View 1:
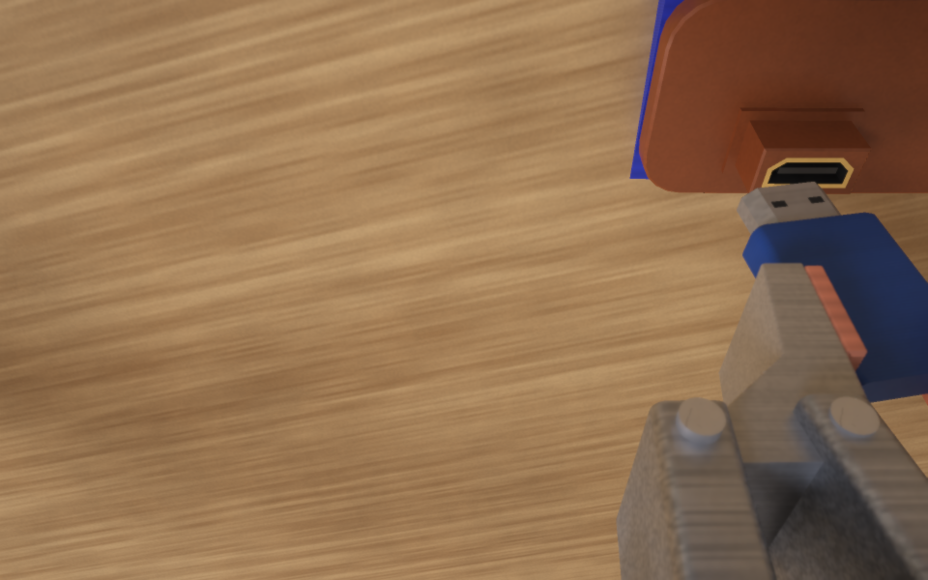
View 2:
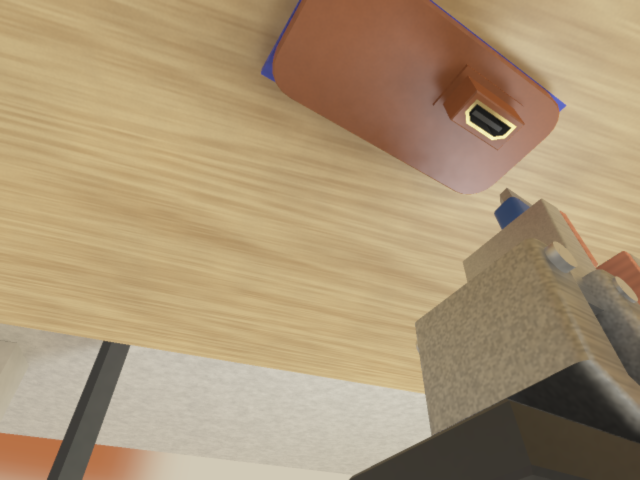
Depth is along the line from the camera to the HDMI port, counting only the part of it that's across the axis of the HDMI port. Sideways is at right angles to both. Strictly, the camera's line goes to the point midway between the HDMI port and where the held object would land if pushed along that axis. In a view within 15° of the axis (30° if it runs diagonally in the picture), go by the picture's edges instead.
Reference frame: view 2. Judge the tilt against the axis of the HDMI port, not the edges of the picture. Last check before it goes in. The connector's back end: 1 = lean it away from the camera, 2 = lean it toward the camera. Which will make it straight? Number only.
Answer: 1
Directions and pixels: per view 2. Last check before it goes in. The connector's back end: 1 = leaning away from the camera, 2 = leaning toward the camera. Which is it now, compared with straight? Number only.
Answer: 2
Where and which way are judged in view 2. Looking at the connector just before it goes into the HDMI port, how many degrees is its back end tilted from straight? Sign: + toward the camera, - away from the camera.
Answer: +11°
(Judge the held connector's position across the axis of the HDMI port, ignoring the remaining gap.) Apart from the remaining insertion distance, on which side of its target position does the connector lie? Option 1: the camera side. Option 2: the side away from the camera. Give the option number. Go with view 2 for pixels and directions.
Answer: 2
